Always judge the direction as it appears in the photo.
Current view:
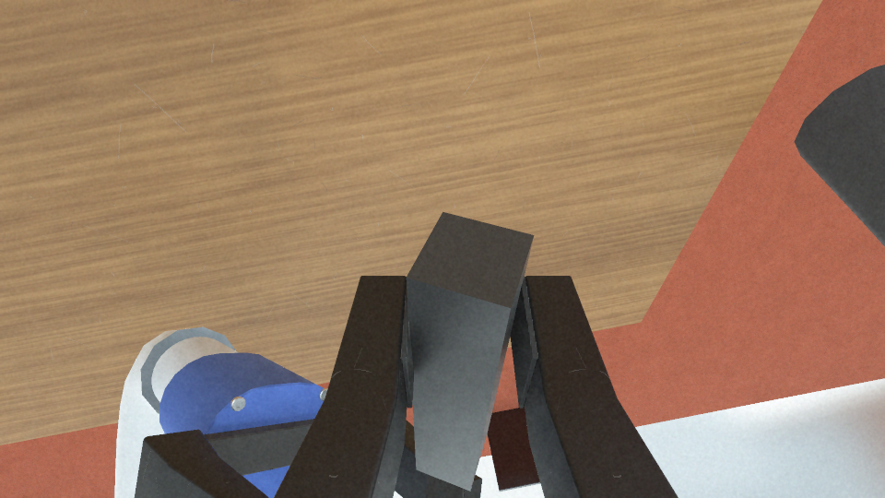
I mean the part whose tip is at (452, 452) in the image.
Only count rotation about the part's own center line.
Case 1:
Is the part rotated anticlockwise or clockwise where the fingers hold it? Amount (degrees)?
Clockwise, 20°
